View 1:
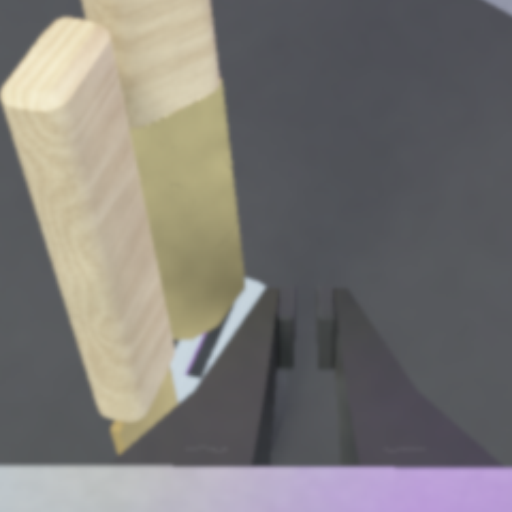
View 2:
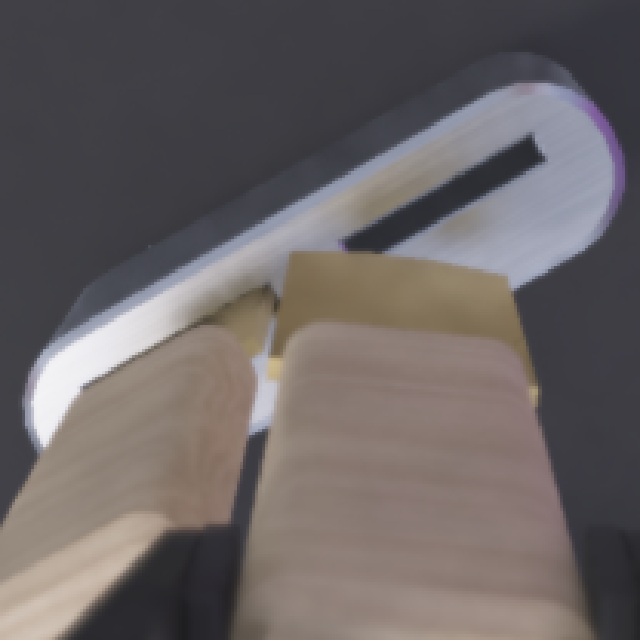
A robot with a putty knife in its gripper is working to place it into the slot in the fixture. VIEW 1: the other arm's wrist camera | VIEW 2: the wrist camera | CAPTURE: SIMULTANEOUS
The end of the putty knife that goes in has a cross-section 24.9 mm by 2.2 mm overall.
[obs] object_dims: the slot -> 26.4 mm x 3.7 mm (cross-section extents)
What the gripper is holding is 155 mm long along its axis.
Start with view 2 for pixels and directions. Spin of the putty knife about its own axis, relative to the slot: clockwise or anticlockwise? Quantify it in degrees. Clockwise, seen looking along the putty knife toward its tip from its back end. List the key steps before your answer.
Across its tip, its midline runs from (365, 257) to (429, 264)
Matched to the slot, that would run from (369, 276) to (425, 245)
So it's rolled about 36° clockwise
Final answer: Clockwise, 36°
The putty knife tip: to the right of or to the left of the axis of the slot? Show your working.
Tip at (397, 260), slot at (443, 202)
Gap along the axis ≈ 11.2 mm
Pushed straight in, it lands at (396, 245)
Its miss has a component of 46.6 px to the left
Scale that way ≈ 8.23 px/mm
Offset = 46.6 / 8.23 = 5.7 mm
Final answer: Left
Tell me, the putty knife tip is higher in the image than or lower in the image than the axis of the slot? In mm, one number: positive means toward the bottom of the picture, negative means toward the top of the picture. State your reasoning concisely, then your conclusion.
Tip at (397, 260), slot at (443, 202)
Gap along the axis ≈ 11.2 mm
Pushed straight in, it lands at (396, 245)
Its miss has a component of 43.6 px toward the bottom of the picture
Scale that way ≈ 8.18 px/mm
Offset = 43.6 / 8.18 = 5.3 mm
Final answer: +5.3
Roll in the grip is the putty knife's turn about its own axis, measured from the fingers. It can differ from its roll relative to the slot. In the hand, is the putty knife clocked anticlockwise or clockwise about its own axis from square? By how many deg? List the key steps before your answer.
Across its tip, its midline runs from (365, 257) to (429, 264)
Square in the fingers, that would run from (365, 260) to (429, 260)
So it's rolled about 7° clockwise
Final answer: Clockwise, 7°
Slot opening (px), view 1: (211, 335)
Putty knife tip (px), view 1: (203, 331)
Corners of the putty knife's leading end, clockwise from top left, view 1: (189, 337), (215, 322), (217, 325), (191, 340)
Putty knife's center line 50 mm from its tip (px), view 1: (177, 179)
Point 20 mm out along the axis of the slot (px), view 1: (203, 283)
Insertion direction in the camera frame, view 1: [0.04, 0.65, 0.76]
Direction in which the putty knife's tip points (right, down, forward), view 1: [0.04, 0.65, 0.76]
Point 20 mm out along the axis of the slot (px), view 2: (447, 226)
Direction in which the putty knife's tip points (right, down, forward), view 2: [0.00, -0.28, 0.96]
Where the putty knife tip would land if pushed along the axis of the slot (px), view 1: (208, 359)
